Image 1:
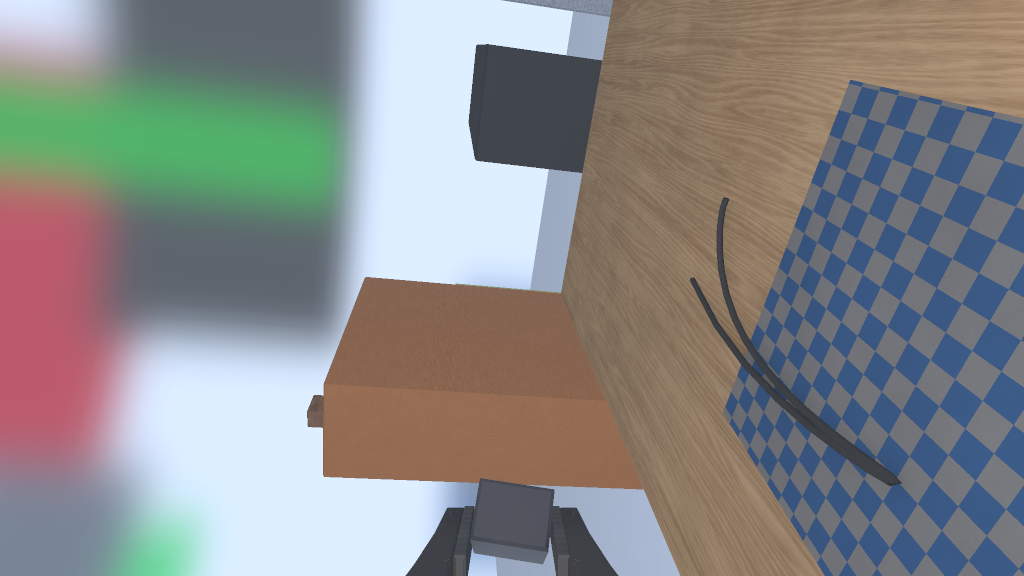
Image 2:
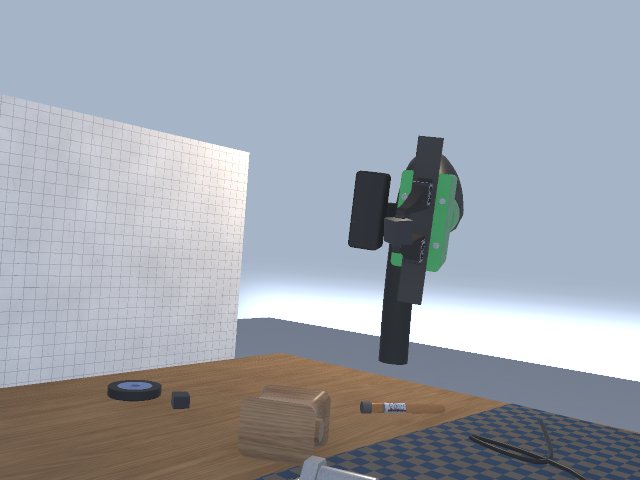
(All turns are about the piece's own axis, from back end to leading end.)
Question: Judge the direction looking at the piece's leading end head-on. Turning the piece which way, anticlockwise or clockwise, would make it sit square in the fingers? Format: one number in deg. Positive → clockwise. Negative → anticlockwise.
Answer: +8
